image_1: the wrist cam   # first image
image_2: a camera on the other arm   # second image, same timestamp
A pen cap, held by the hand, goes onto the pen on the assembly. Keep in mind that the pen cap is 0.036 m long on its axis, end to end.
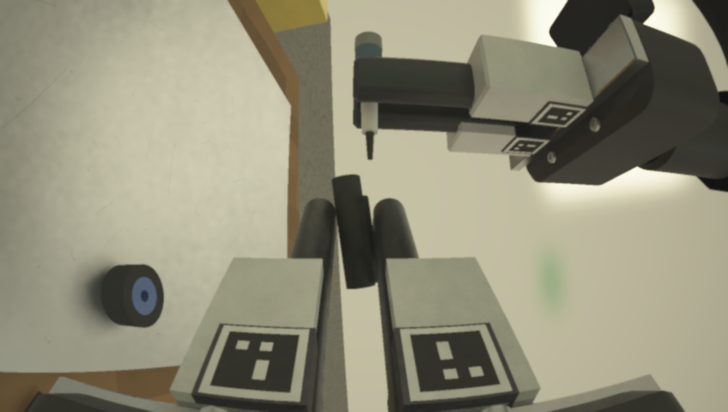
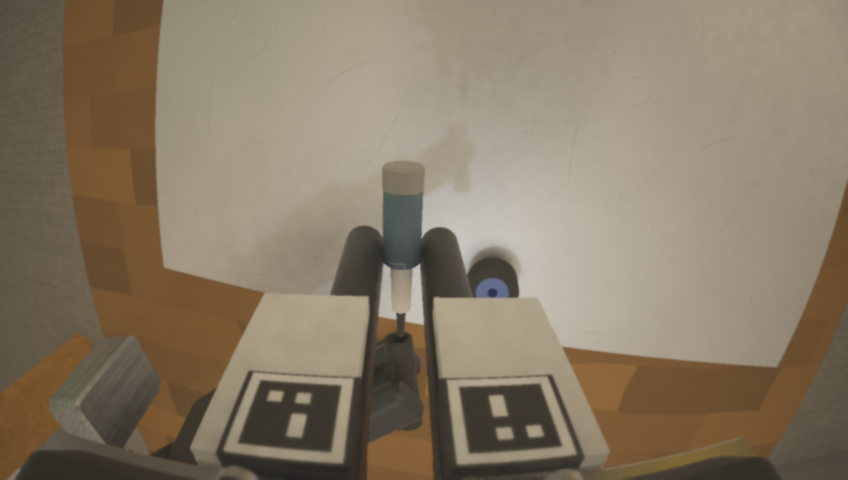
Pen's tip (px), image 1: (370, 159)
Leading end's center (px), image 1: (345, 177)
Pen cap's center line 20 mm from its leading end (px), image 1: (354, 237)
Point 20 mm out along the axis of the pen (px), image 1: (370, 217)
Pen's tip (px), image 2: (400, 335)
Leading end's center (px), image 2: (397, 337)
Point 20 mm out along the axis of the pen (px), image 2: (400, 384)
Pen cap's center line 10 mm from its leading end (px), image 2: (401, 363)
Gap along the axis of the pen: 6.9 mm
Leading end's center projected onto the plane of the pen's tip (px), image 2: (397, 320)
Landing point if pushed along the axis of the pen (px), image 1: (345, 158)
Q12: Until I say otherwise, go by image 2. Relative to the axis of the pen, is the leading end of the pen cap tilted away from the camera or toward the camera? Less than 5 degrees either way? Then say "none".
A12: Away
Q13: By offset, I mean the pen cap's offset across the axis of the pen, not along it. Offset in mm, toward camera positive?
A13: -8.2 mm
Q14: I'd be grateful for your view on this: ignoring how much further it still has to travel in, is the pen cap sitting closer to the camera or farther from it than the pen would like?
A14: farther
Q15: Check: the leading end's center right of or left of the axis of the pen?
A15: Left
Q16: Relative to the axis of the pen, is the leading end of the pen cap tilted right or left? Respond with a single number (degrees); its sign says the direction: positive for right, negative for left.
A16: -7
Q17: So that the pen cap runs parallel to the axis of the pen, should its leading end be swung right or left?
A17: Right
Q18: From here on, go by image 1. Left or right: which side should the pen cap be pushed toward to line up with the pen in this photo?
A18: right
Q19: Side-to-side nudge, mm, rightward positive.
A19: 8.2 mm
